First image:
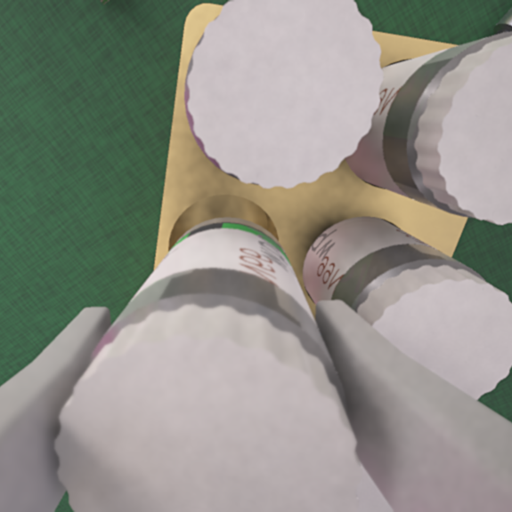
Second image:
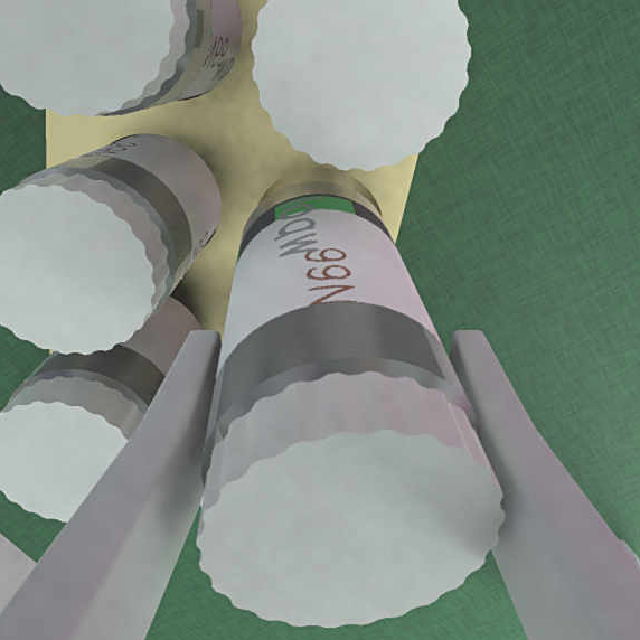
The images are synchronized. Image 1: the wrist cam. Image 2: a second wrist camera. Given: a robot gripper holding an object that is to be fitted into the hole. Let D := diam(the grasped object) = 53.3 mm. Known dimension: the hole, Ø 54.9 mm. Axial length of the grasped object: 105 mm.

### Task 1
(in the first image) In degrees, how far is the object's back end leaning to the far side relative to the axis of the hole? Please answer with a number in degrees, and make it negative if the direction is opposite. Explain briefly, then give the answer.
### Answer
If it were straight, the object would be seen about 23° from end-on
It's seen about 18° from end-on
Its back end leans 23 - 18 = 5° to the near side, so its leading end points to the far side
So: -5

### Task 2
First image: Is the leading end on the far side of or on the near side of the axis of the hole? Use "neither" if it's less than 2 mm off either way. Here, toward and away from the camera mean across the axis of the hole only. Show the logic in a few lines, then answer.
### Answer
The first image: leading end at [227, 278], hole at [223, 249]
The second image: leading end at [315, 249], hole at [318, 231]
Let g be the gap along the axis, d the offset away from the first image's camera, and s the offset to the right in the first image
s ≈ -0.3 mm
In the first image it looks 12.4 mm out along the axis: 0.32 g + 0.95 d = 12.4
In the second image it looks 6.6 mm out along the axis: 0.34 g - 0.91 d + 0.22 s = 6.6
Solving: g = 28.7 mm, d = 3.4 mm
So: far side

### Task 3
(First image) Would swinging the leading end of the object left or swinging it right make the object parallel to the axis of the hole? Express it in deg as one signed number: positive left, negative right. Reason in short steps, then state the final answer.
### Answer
Leading end at [227, 278]
50 mm back along its center line: [220, 328]
If it were straight, that would be at [237, 341]
The difference has a component of 14.7 px left
At about 3.29 px/mm, that's 14.7 / 3.29 = 4.5 mm
Its back end leans asin(4.5 / 50) = 5° that way, so its leading end points right
So: 5
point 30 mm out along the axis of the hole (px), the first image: [227, 272]
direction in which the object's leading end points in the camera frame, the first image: [0.13, -0.25, 0.96]
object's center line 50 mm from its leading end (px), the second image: [326, 334]
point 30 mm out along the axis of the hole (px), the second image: [315, 259]
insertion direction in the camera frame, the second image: [0.00, -0.35, 0.94]
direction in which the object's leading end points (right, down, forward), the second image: [-0.10, -0.43, 0.90]
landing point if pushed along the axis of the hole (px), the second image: [317, 223]
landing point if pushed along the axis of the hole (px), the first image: [223, 255]
